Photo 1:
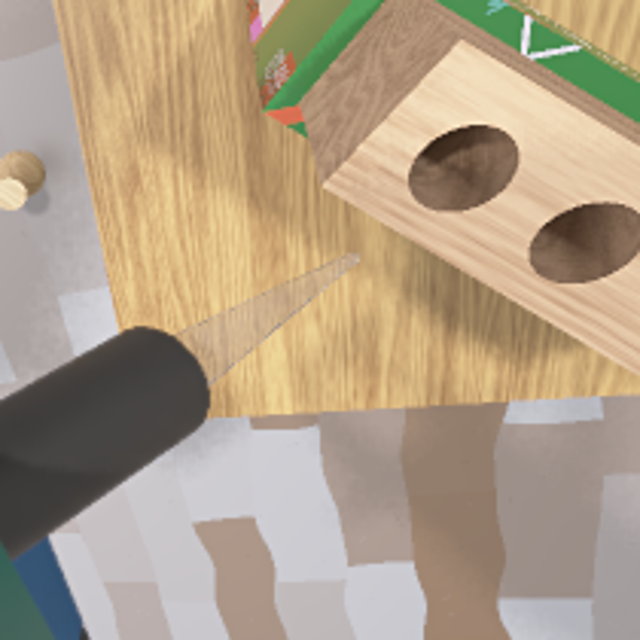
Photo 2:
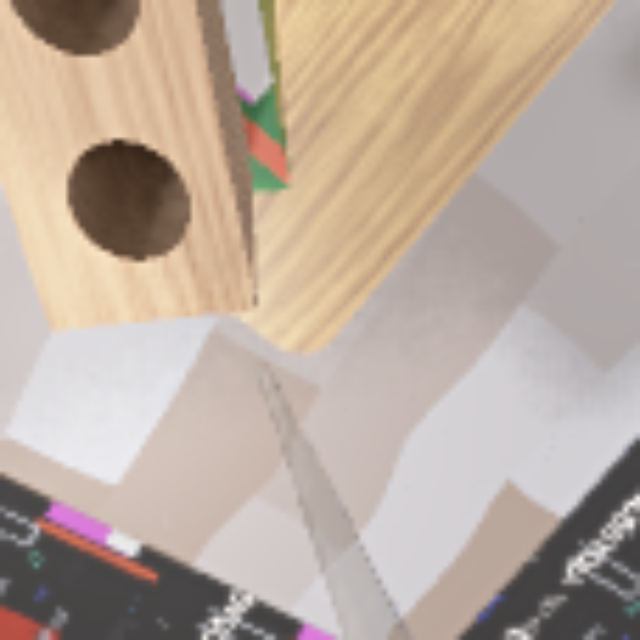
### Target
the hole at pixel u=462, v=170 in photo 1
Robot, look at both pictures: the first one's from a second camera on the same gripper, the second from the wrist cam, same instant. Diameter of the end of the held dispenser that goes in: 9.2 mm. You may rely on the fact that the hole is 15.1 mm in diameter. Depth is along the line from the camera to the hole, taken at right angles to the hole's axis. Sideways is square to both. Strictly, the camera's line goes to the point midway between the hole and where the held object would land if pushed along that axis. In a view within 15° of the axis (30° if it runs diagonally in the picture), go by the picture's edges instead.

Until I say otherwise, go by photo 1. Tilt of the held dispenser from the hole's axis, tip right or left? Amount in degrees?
right, 26 deg
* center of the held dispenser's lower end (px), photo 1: (353,257)
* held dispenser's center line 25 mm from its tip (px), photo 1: (266,312)
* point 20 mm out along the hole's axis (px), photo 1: (494,219)
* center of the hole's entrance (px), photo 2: (129,202)
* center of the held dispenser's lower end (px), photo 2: (262,367)
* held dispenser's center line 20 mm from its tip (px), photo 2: (320,505)
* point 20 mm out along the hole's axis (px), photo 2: (123,275)
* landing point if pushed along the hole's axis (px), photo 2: (257,281)
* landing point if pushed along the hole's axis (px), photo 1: (336,200)
